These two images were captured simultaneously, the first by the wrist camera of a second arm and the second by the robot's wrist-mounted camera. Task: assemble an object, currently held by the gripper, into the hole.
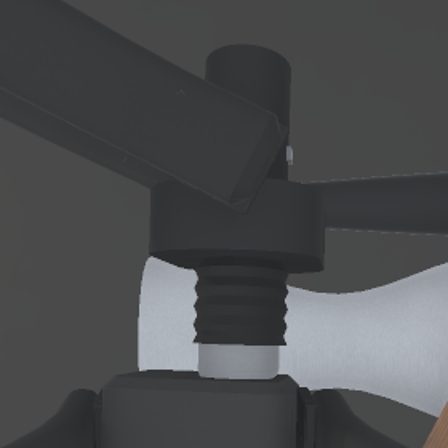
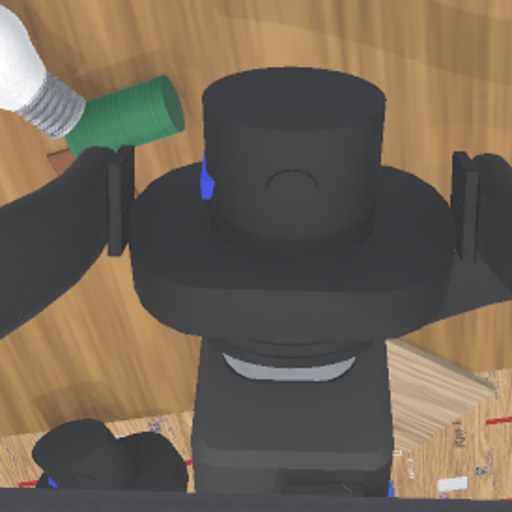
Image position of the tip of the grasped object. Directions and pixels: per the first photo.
[239, 375]
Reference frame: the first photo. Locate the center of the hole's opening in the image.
[239, 376]
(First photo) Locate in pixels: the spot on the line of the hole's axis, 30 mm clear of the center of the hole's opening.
[243, 230]
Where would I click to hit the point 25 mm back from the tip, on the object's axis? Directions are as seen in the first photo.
[243, 253]
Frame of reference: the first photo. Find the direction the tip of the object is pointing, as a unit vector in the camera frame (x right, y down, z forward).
[-0.03, 1.00, 0.01]
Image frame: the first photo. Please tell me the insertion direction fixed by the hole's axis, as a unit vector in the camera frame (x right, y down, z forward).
[-0.03, 1.00, 0.01]
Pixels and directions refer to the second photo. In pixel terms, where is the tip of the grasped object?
[289, 349]
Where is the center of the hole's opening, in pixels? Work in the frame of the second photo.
[289, 350]
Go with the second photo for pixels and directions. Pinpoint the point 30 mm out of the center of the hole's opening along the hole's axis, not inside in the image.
[291, 243]
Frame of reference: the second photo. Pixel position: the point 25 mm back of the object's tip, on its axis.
[291, 262]
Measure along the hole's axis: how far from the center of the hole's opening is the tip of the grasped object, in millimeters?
0.1 mm
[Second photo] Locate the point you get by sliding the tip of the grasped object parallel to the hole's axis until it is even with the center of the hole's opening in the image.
[289, 350]
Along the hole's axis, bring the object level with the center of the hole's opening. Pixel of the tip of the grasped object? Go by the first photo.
[239, 376]
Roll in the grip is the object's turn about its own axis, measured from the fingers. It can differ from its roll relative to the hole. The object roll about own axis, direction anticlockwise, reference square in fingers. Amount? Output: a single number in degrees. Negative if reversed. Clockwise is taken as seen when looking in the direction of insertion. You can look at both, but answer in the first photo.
0
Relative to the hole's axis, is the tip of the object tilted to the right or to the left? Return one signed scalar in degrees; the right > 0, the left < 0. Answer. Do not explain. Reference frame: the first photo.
0
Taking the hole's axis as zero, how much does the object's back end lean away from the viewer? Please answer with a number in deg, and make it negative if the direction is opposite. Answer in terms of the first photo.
0
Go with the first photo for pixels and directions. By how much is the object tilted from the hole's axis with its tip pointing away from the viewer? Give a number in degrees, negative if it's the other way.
0
